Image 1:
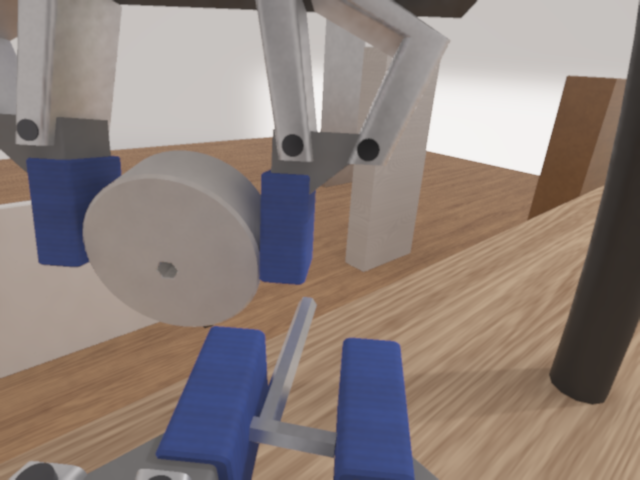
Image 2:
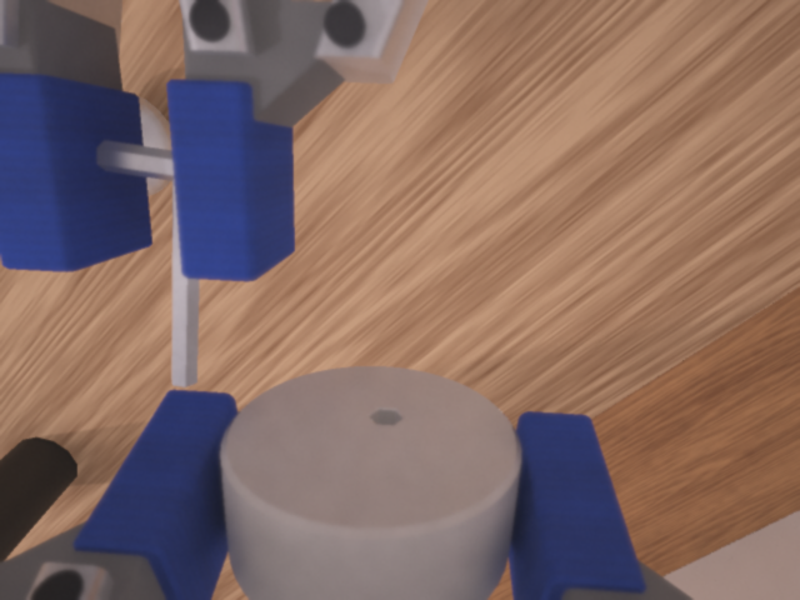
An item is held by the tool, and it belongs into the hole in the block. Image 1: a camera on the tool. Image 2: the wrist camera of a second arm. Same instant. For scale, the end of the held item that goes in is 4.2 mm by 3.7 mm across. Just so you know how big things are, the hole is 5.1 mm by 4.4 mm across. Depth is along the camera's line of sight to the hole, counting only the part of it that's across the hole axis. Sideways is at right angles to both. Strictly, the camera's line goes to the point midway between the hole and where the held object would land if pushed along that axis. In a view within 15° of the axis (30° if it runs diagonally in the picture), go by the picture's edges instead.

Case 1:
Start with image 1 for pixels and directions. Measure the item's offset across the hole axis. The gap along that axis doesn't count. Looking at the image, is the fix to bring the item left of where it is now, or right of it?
The fix is to bring it left.
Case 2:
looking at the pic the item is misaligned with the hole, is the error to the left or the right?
to the right
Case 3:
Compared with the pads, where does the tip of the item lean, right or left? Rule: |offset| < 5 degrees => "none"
right
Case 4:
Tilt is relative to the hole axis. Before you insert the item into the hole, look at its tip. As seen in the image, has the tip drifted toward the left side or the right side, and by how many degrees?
The right side, 6 degrees
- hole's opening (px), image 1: (166, 270)
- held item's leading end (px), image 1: (308, 302)
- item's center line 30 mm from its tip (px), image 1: (271, 410)
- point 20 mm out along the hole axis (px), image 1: (124, 329)
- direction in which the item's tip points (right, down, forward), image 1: [0.19, -0.49, 0.85]
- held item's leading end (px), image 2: (184, 382)
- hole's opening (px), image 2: (386, 416)
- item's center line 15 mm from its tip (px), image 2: (185, 294)
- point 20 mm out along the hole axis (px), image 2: (390, 286)
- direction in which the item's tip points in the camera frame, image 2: [-0.14, 0.94, 0.31]
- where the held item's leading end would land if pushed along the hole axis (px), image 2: (184, 384)
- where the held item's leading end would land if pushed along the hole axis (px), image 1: (308, 301)
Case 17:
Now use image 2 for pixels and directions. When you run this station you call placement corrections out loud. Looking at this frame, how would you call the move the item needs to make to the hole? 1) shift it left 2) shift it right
2
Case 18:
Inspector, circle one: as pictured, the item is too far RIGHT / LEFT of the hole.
Left
